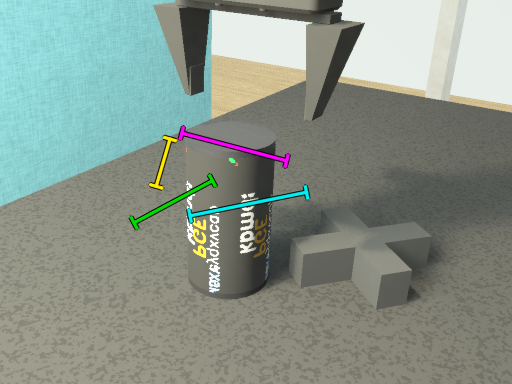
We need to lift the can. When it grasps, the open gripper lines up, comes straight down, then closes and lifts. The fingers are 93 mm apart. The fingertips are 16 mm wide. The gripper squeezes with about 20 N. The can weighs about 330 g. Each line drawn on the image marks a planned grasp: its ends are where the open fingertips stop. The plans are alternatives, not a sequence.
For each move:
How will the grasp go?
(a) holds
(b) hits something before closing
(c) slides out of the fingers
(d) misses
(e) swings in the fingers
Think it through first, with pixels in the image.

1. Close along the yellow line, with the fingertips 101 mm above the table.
Open fingertips: (169, 139) and (156, 186)
Way in: clear.
Between the pads: nothing. They close 9 mm to the side of it.
Answer: d

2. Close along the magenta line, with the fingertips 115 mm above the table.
Open fingertips: (181, 133) and (286, 160)
Way in: clear.
The fingers overlap it by 7 mm from their tips.
Width at the pads: 65 mm
Once gripped, the pads press on it head-on.
Weight: about 330 g
Center of mass: (229, 209), 2 mm horizontally from the middle of where it's gripped
The pads can hold that.
Answer: a
